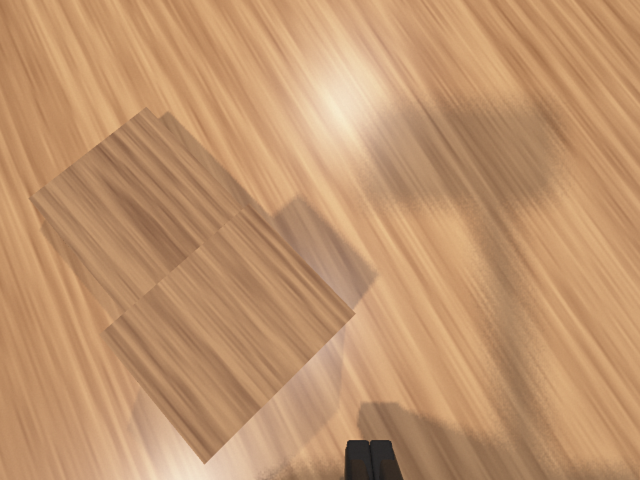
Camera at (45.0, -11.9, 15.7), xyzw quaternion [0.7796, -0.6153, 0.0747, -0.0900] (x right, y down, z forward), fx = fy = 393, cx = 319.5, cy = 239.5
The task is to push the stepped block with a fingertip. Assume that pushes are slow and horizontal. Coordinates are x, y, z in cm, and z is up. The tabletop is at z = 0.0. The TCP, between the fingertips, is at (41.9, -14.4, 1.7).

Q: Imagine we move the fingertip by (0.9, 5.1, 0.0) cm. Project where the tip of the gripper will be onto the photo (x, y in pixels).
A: (224, 380)

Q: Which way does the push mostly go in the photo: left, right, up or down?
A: left

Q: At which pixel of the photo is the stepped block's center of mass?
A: (209, 286)

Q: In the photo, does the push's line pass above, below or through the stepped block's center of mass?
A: Below it

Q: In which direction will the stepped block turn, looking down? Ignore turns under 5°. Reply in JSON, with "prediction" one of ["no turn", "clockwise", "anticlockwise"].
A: {"prediction": "clockwise"}
